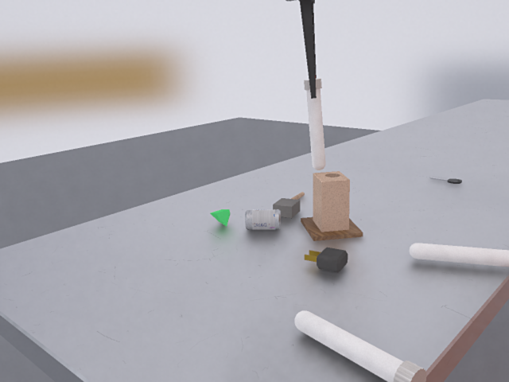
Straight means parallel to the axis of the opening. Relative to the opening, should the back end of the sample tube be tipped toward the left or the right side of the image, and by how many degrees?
Toward the right side, 4 degrees

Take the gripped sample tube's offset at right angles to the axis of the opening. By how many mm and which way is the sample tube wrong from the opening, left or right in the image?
17 mm left
